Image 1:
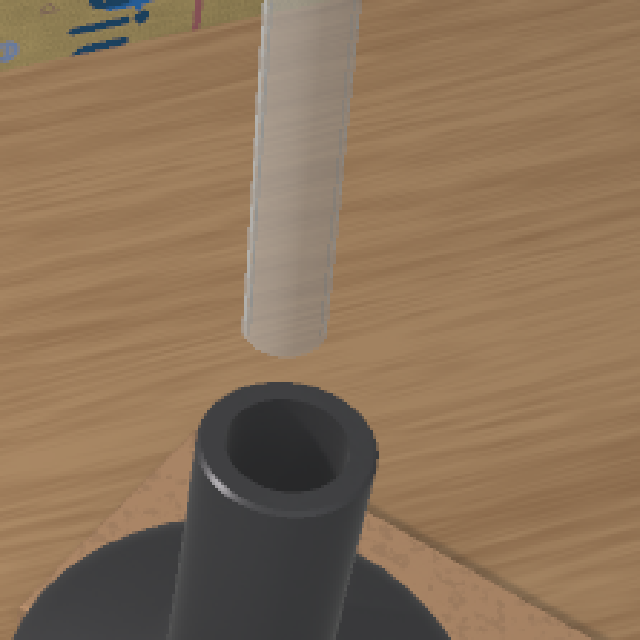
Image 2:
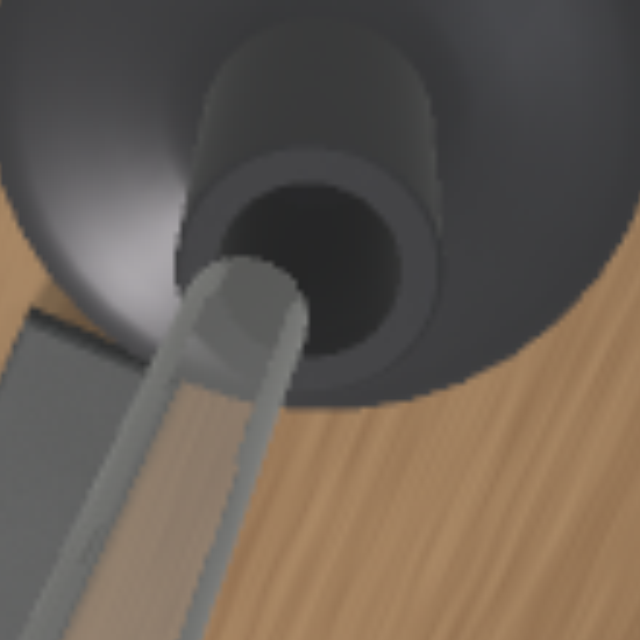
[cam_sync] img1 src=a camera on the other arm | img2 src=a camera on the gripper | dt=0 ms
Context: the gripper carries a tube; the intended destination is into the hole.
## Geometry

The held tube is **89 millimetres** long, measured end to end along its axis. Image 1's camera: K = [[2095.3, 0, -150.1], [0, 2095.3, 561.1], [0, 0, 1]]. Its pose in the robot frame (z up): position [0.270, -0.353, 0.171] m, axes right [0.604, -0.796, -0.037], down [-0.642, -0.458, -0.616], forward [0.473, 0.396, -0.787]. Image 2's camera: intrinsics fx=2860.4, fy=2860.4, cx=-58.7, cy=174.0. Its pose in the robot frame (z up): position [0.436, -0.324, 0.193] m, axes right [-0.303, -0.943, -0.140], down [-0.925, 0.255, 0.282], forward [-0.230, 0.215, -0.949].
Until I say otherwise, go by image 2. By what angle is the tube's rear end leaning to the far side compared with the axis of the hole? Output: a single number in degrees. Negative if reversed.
0
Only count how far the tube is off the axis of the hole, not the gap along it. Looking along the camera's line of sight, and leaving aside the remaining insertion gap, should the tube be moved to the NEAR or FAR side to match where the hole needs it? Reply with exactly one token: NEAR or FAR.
FAR
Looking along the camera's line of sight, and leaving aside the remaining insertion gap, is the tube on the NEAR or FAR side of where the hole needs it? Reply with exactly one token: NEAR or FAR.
NEAR
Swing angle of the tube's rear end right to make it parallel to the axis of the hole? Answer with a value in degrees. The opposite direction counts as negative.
5
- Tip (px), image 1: (284, 329)
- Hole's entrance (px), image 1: (287, 444)
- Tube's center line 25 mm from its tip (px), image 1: (305, 77)
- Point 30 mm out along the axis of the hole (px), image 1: (337, 182)
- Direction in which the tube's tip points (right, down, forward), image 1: [0.09, 0.67, 0.74]
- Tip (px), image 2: (244, 316)
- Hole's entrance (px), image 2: (308, 270)
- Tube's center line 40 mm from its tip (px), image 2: (118, 628)
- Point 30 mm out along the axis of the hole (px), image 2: (296, 465)
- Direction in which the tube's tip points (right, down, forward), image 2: [0.23, -0.28, 0.93]
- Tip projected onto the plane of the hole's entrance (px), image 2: (251, 254)
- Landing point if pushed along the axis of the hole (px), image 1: (268, 417)
